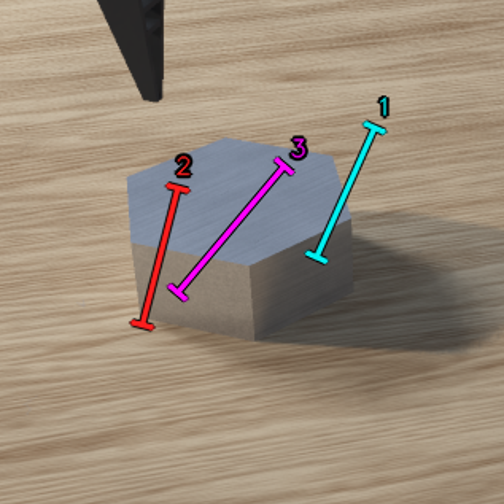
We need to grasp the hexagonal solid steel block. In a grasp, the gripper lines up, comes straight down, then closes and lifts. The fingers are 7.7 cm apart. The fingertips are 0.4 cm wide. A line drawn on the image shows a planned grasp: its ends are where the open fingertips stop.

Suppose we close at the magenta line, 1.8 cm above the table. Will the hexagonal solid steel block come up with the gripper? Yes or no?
Yes
